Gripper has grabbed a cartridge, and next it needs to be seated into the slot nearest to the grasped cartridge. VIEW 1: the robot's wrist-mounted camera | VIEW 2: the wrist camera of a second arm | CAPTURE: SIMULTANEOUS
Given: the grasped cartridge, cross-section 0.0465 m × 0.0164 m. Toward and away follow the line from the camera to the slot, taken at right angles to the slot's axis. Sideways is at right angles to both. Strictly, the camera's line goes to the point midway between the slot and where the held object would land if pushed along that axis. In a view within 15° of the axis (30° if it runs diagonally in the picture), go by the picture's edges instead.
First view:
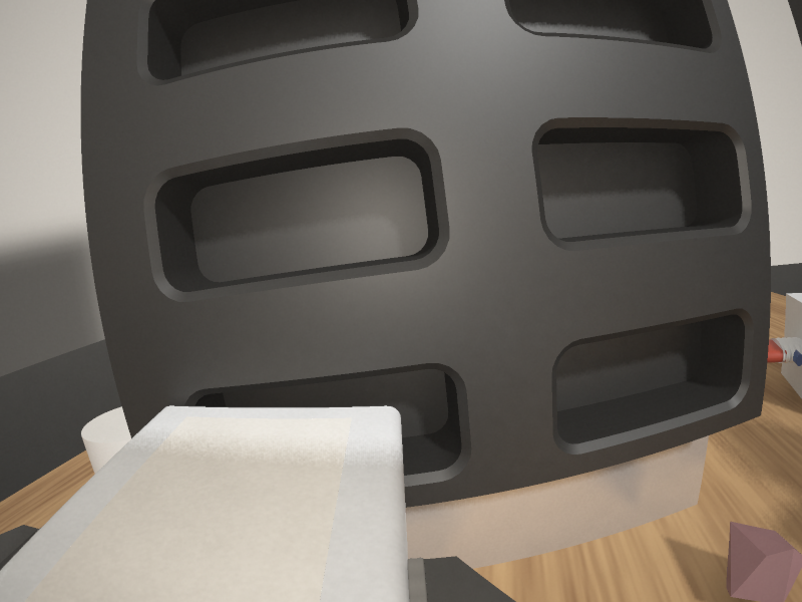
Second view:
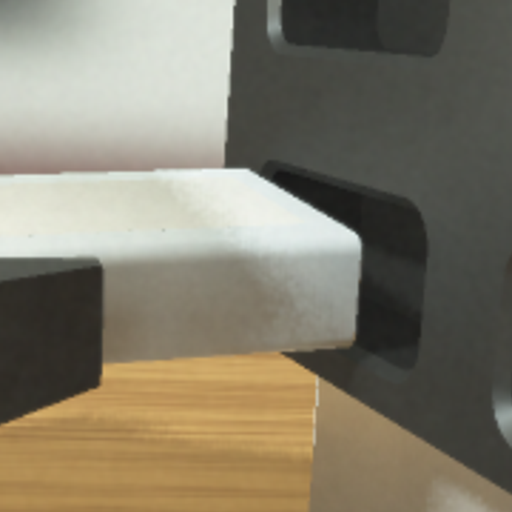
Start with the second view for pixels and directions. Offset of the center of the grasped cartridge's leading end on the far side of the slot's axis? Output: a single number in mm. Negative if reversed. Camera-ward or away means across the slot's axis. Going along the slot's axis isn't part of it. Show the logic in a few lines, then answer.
The second view: leading end at [294, 249], slot at [326, 260]
The first view: leading end at [277, 446], slot at [323, 439]
Let g be the gap along the axis, d the offset away from the second view's camera, and s the offset downward in the second view
s ≈ -1.7 mm
In the second view it looks 4.8 mm out along the axis: 0.89 g + 0.45 d = 4.8
In the first view it looks -8.0 mm across the axis (right is positive): -0.83 d + 0.56 s = -8.0
Solving: g = 1.1 mm, d = 8.5 mm
So: 8.5
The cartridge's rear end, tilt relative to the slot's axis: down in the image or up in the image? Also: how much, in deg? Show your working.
Leading end at [294, 249]
30 mm back along its center line: [105, 258]
If it were straight, that would be at [107, 251]
The difference has a component of 7.7 px down in the image
At about 6.87 px/mm, that's 7.7 / 6.87 = 1.1 mm
Its rear end leans asin(1.1 / 30) = 2° that way, so its leading end points up in the image
So: 2° down
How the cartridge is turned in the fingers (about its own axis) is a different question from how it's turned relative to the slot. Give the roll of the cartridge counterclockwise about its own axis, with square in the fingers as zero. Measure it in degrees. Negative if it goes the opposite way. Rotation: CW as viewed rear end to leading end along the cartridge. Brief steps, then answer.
Across its leading end, its midline runs from [291, 297] to [297, 200]
Square in the fingers, that would run from [292, 298] to [297, 200]
So it's rolled about 2° clockwise
So: -2
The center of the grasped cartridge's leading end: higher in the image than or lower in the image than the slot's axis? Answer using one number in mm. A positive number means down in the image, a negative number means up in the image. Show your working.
Leading end at [294, 249], slot at [326, 260]
Gap along the axis ≈ 1.1 mm
Pushed straight in, it lands at [301, 249]
Its miss has a component of 11.3 px up in the image
Scale that way ≈ 6.7 px/mm
Offset = 11.3 / 6.7 = 1.7 mm
So: -1.7
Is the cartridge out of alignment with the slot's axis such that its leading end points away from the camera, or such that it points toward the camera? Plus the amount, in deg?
2° toward
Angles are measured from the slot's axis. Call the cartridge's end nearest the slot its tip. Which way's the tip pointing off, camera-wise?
Toward the camera.
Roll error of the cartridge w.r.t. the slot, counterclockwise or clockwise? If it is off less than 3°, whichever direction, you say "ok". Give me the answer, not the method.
Clockwise
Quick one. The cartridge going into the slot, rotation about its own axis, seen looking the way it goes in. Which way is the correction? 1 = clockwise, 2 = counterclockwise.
2
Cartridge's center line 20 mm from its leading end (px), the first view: [249, 509]
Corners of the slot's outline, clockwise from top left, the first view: [185, 398], [455, 367], [464, 470], [213, 494]
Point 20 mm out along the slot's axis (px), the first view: [309, 497]
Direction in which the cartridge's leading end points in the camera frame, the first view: [-0.02, -0.19, 0.98]
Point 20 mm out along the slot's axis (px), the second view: [200, 262]
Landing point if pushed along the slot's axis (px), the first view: [279, 443]
